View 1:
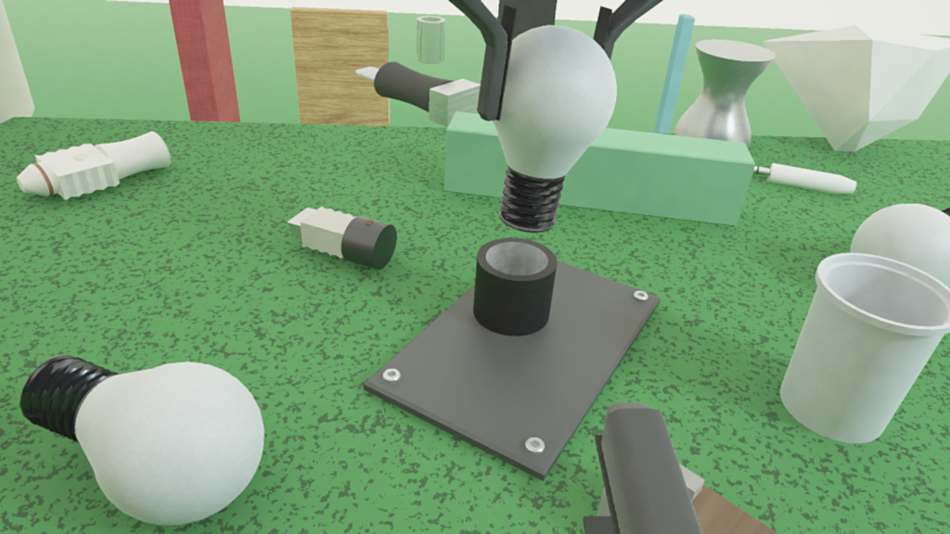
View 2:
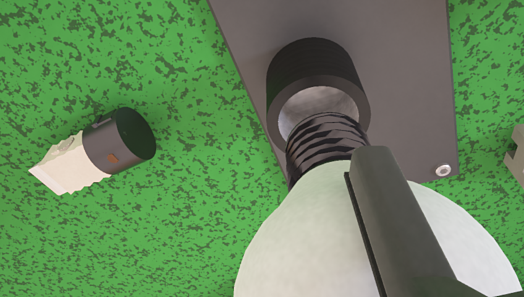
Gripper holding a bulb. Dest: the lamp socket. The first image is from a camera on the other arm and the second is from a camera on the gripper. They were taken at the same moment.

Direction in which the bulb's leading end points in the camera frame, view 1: [-0.13, 0.85, 0.50]
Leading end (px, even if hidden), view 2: (325, 146)
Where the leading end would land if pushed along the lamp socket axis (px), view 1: (522, 255)
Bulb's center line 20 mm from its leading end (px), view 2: (343, 214)
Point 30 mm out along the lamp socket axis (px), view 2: (337, 221)
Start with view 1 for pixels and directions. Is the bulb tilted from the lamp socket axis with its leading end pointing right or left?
Left
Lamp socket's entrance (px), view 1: (517, 258)
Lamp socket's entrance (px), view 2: (318, 121)
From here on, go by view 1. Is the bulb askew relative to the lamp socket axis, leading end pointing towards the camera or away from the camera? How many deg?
3.2° towards
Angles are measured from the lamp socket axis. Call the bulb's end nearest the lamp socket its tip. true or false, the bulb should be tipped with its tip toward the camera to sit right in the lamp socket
false
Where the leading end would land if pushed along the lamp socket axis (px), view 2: (318, 113)
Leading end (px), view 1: (526, 220)
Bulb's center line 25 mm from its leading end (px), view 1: (542, 138)
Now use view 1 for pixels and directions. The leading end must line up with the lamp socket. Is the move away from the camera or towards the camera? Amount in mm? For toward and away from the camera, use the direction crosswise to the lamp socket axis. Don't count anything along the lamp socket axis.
2 mm towards
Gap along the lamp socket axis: 12 mm
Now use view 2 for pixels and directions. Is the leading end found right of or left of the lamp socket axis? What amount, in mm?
0 mm
